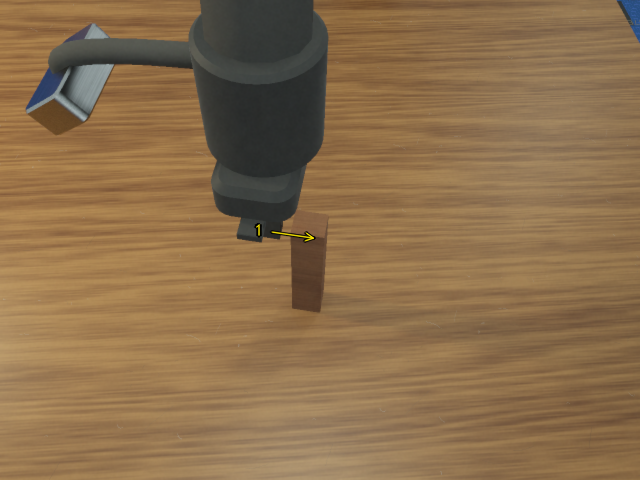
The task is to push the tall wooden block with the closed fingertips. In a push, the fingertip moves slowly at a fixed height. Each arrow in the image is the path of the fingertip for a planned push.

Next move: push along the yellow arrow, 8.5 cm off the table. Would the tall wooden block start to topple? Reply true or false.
true

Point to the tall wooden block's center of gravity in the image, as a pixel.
[308, 265]
